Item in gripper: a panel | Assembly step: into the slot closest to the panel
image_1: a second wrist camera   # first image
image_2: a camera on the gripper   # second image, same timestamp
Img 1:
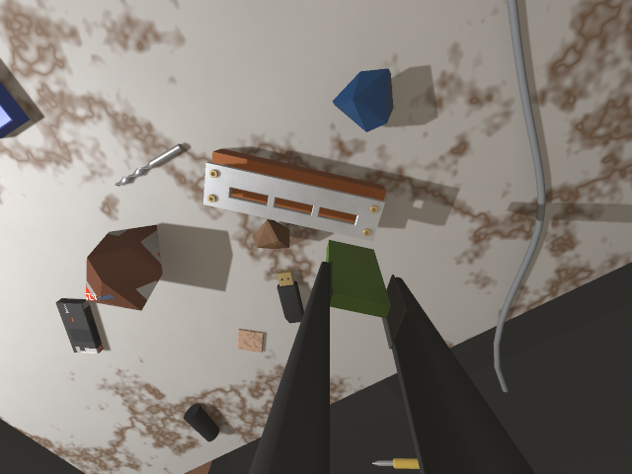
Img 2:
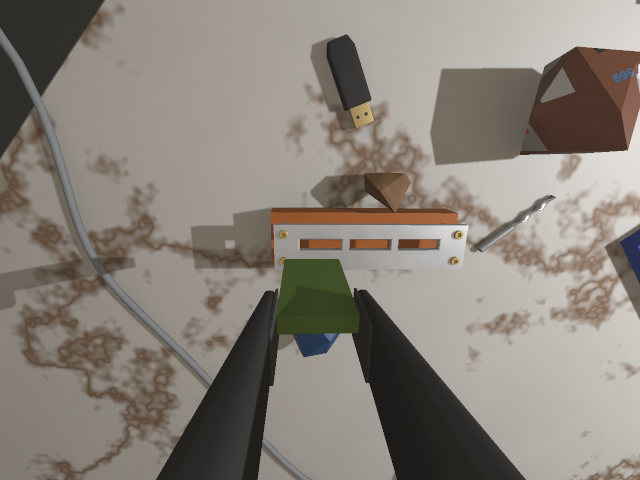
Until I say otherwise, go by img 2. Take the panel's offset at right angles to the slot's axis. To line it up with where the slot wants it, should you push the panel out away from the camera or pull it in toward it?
Push out

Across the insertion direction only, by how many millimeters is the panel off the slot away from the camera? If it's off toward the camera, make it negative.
-3.9 mm

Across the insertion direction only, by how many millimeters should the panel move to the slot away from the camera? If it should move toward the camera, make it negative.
+3.9 mm

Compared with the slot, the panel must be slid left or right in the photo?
Right
